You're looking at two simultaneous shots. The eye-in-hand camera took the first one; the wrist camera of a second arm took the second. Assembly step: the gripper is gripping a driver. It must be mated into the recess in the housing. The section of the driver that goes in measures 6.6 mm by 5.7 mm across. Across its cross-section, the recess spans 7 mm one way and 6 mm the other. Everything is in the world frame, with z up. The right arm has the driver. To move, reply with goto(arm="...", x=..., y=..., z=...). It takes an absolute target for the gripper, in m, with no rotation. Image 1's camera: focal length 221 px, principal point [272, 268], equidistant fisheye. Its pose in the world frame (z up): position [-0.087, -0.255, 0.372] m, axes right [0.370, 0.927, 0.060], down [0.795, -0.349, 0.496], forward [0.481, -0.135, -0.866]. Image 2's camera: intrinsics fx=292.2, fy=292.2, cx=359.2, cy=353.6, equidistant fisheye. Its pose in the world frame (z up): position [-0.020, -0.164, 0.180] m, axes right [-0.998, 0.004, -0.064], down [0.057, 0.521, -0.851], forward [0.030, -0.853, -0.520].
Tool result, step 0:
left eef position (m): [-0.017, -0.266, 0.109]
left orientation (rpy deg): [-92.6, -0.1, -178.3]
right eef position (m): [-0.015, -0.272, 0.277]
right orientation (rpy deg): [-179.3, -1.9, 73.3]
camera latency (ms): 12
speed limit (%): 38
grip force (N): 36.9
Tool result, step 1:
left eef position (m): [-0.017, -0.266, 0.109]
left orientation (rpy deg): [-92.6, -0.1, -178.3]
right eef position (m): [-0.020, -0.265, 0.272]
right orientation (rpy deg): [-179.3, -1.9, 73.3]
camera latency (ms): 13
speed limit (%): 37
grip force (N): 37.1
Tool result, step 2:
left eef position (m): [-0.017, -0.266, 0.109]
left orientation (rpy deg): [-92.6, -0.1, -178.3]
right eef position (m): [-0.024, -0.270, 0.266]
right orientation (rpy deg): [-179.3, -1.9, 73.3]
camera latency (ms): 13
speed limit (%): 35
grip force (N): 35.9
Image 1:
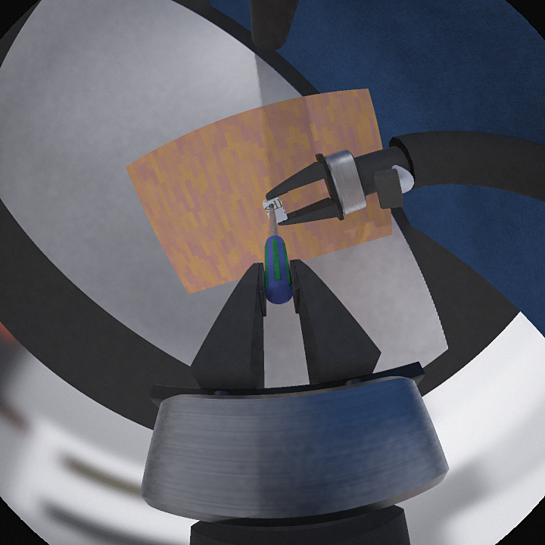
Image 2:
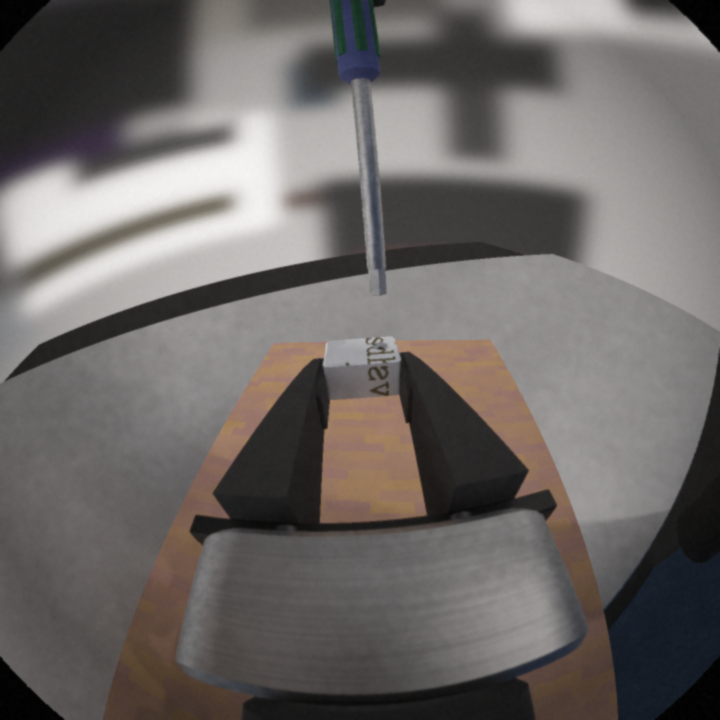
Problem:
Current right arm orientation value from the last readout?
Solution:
[-179.3, -1.9, 73.3]
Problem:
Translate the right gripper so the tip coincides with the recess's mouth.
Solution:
goto(arm="right", x=-0.024, y=-0.269, z=0.244)
